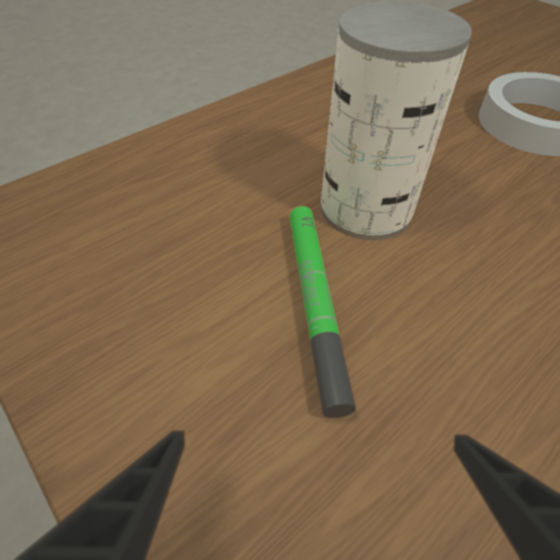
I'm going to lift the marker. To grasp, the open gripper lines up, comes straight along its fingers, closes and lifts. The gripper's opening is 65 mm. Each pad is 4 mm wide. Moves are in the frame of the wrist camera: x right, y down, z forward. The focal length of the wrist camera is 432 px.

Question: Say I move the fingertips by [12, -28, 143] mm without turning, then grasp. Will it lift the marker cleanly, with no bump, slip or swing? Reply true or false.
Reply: true

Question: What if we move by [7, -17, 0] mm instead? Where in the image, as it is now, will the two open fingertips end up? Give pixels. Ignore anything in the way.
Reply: [214, 368] and [484, 372]

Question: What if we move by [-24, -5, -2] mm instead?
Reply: [79, 419] and [354, 423]
